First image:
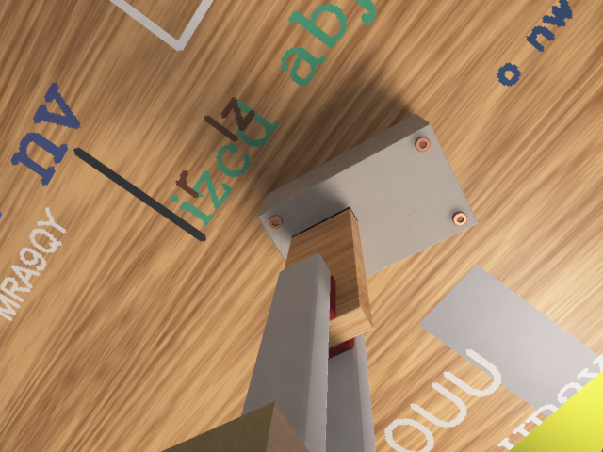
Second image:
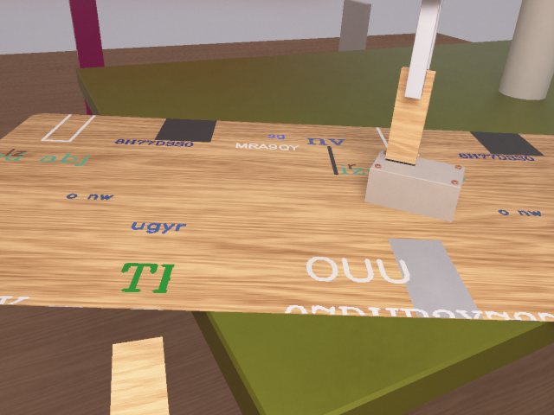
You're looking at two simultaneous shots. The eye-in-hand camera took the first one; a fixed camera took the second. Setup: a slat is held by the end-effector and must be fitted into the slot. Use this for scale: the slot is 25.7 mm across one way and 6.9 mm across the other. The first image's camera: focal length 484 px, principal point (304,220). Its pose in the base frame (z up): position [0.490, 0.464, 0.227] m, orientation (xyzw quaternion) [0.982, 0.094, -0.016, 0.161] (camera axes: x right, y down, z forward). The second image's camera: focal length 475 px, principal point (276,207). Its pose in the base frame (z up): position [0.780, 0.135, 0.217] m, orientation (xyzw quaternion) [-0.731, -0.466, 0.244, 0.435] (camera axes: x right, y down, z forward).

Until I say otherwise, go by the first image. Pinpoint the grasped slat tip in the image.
(324,230)

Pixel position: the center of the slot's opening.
(324,229)

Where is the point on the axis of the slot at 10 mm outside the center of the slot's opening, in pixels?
(323,238)

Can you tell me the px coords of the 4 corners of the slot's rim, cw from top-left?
(291,236), (349,206), (358,221), (300,251)

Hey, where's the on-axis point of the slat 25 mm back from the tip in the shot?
(323,255)

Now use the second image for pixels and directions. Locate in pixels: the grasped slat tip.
(400,160)

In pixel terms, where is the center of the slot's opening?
(400,161)

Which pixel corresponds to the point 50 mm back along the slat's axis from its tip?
(412,103)

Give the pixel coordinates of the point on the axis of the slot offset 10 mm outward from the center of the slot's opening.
(402,150)

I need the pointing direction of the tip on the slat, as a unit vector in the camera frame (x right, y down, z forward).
[-0.05, 0.86, 0.50]

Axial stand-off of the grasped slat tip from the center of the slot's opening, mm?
1 mm

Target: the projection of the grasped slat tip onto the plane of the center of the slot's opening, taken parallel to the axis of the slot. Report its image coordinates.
(400,161)

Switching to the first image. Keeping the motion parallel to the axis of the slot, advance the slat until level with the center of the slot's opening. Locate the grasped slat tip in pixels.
(324,229)

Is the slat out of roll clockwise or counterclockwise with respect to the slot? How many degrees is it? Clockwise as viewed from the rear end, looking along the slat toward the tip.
0 degrees

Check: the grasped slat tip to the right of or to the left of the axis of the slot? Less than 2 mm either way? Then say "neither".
neither
